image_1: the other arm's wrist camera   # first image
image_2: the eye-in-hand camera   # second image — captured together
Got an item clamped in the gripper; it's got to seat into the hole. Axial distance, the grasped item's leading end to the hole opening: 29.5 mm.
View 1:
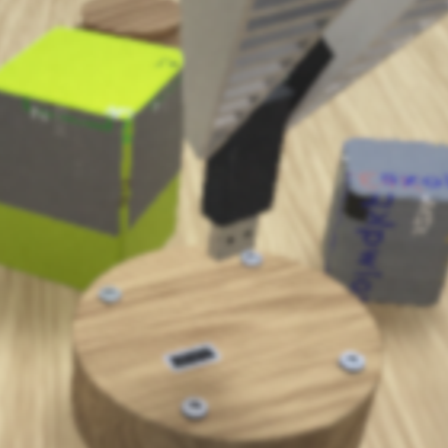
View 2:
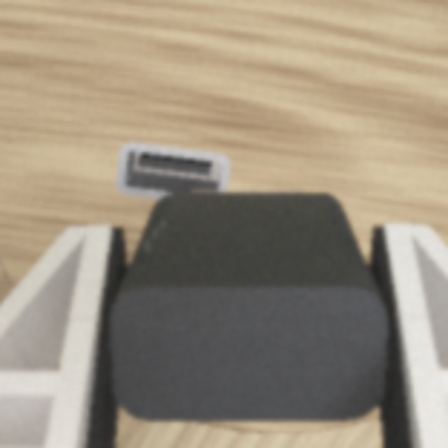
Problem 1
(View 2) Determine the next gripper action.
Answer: Twist the item 8° clockwise, as seen from its rear end. Move the item 10 mm to the left and 2 mm toward the bottom of the picture. Then slide it straight in.
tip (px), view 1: (230, 252)
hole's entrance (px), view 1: (192, 357)
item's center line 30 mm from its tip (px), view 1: (245, 144)
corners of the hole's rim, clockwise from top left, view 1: (167, 357), (208, 346), (217, 357), (175, 368)
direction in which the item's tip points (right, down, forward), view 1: [0.02, 0.76, 0.65]
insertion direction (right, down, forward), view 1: [0.02, 0.76, 0.65]
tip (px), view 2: (247, 211)
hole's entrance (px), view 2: (173, 174)
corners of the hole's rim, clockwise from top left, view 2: (128, 150), (222, 162), (217, 198), (124, 186)
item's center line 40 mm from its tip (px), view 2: (248, 343)
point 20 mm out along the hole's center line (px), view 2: (161, 206)
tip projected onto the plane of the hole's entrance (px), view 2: (247, 162)
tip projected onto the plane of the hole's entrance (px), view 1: (218, 342)
